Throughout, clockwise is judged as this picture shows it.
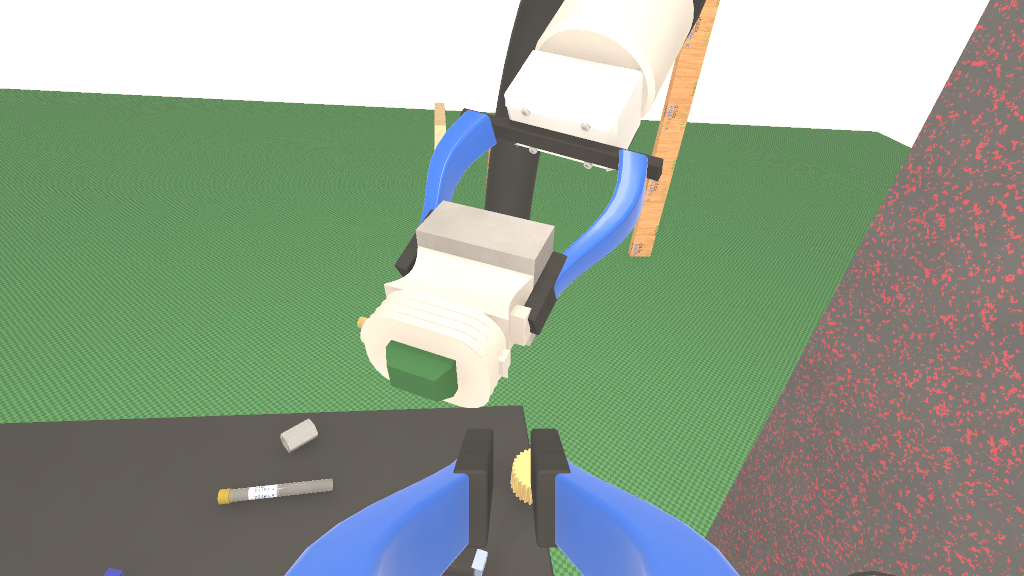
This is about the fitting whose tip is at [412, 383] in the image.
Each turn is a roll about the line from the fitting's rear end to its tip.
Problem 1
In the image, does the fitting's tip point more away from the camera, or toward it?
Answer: Toward
